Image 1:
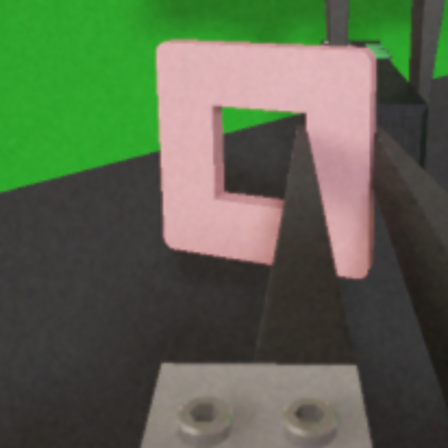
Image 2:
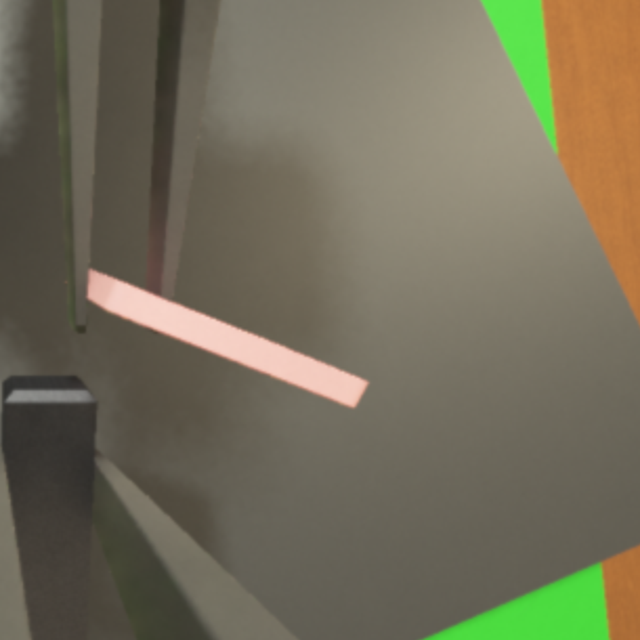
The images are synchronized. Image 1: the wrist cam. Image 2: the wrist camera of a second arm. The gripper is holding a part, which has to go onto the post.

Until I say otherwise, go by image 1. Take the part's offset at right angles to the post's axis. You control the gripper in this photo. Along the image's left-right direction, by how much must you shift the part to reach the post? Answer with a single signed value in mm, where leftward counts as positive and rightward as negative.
-28.5 mm
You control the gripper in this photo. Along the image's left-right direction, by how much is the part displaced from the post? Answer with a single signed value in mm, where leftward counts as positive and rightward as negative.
+28.5 mm
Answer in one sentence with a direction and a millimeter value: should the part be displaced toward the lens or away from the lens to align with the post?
It should be displaced 8.9 mm away from the lens.
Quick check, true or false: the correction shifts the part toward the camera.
False
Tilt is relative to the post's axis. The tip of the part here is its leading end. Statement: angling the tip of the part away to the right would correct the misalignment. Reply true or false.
false
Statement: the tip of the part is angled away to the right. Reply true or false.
true
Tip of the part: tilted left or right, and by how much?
Right by 20°
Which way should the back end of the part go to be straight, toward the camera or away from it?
Away from the camera, by 7°.
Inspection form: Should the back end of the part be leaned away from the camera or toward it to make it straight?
The back end should be leaned 7° away from the camera.
